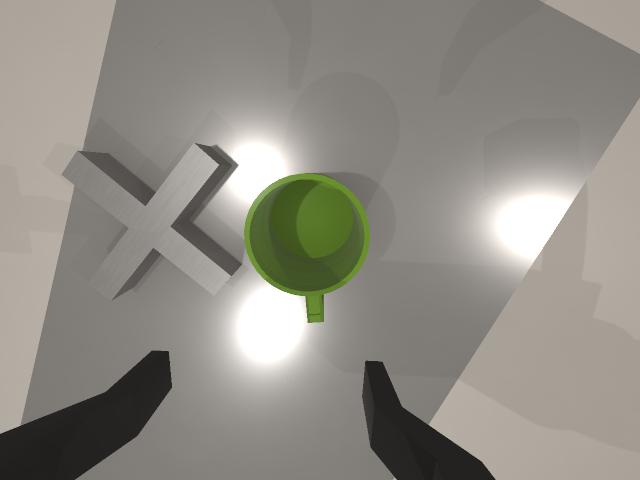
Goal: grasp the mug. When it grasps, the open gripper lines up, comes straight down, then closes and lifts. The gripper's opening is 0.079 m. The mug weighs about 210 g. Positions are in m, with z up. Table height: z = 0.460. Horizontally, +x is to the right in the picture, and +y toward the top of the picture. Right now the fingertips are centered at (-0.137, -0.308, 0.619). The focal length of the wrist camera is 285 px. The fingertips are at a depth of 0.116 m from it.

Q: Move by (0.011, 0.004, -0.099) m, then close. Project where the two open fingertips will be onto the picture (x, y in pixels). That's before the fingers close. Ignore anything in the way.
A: (254, 275) and (361, 280)

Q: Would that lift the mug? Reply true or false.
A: true

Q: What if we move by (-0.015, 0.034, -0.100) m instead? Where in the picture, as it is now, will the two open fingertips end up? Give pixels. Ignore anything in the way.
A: (216, 235) and (326, 240)

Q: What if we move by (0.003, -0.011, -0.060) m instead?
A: (228, 320) and (355, 326)

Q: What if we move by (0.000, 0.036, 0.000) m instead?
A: (158, 287) and (367, 296)

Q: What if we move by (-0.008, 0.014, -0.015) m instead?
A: (166, 318) and (342, 327)
